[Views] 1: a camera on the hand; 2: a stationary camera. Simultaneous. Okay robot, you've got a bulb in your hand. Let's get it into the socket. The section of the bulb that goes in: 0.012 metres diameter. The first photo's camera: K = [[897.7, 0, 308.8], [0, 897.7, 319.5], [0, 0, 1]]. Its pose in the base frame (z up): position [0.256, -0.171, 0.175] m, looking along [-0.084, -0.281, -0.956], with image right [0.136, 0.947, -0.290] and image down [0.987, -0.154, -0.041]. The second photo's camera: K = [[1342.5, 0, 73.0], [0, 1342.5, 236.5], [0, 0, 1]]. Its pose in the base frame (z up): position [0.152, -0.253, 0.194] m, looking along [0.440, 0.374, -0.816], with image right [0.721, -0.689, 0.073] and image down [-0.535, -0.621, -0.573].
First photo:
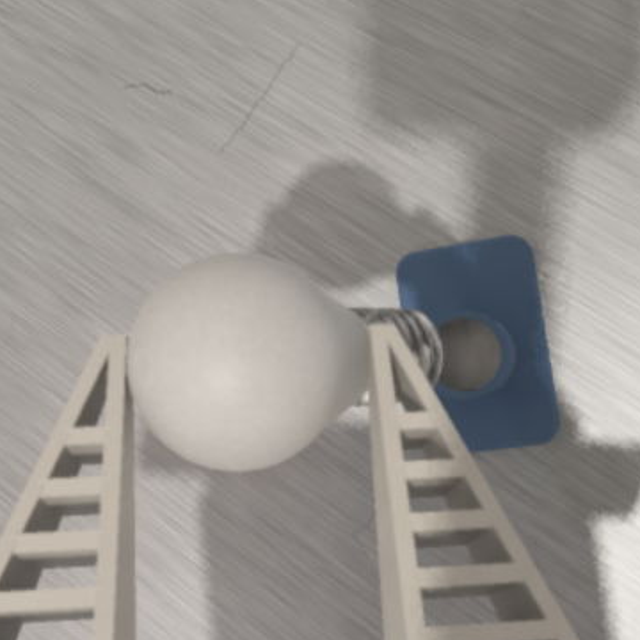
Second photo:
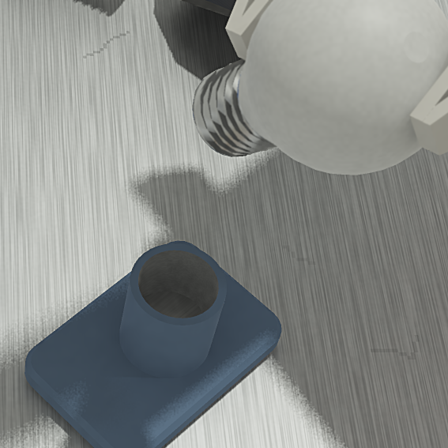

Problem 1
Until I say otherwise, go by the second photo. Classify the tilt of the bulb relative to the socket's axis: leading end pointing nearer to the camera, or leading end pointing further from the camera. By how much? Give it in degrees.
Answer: Further, 22°
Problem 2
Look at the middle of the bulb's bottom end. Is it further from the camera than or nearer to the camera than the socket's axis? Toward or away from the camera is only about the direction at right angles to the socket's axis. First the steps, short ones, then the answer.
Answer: Leading end at (230, 113), socket at (178, 283)
Gap along the axis ≈ 42.0 mm
Pushed straight in, it lands at (184, 288)
Its miss has a component of 3.7 px nearer to the camera
Scale that way ≈ 5.33 px/mm
Offset = 3.7 / 5.33 = 0.7 mm
So: Nearer
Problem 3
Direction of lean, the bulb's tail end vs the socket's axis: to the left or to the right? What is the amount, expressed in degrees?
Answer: Right, 27°
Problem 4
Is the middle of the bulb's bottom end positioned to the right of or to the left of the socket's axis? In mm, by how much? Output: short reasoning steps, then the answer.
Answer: Leading end at (230, 113), socket at (178, 283)
Gap along the axis ≈ 42.0 mm
Pushed straight in, it lands at (184, 288)
Its miss has a component of 7.3 px to the right
Scale that way ≈ 6.46 px/mm
Offset = 7.3 / 6.46 = 1.1 mm
So: Right, 1.1 mm
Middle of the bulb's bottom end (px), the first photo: (410, 354)
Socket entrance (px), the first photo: (462, 354)
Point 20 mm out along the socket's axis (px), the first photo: (445, 354)
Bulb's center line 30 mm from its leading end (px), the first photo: (207, 362)
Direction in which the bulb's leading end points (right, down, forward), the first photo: [0.78, 0.00, 0.63]
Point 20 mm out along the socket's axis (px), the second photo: (197, 207)
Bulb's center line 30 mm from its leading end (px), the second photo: (371, 63)
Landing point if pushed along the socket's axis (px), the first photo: (455, 355)
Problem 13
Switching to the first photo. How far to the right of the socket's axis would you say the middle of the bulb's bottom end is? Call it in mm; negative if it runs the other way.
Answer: -1.3
